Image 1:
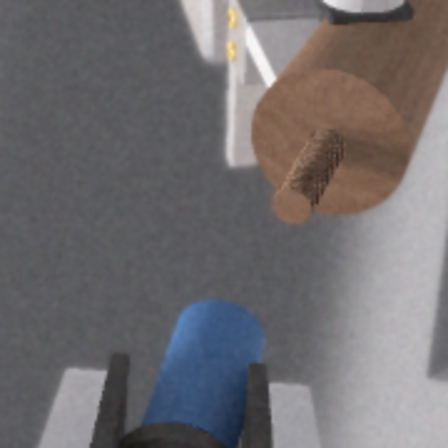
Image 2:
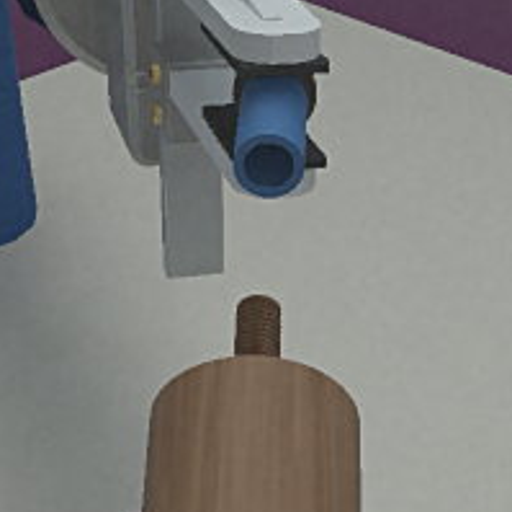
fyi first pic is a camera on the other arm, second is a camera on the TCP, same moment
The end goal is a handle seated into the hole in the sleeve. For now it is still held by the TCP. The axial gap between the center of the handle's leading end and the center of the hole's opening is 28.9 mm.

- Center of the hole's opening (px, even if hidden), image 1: (220, 334)
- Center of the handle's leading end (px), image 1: (291, 206)
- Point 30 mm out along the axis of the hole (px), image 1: (263, 197)
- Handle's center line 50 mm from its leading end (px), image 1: (375, 64)
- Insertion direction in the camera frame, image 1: [-0.20, 0.55, -0.81]
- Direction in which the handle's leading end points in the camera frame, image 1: [-0.34, 0.49, -0.80]
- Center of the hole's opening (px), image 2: (268, 166)
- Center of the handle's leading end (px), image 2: (258, 309)
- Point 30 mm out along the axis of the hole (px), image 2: (258, 288)
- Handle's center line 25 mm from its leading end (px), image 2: (253, 464)
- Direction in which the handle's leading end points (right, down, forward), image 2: [0.01, -0.75, 0.66]
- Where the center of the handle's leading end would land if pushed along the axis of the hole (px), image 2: (268, 191)
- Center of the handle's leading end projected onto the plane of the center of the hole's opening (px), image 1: (255, 341)
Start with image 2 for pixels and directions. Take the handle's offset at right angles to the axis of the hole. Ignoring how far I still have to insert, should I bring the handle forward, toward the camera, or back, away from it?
I should bring it forward.
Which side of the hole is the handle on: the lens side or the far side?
the far side
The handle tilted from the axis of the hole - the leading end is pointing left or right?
Left
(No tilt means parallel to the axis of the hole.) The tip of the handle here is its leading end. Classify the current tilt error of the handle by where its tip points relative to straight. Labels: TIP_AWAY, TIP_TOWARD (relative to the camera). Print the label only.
TIP_TOWARD
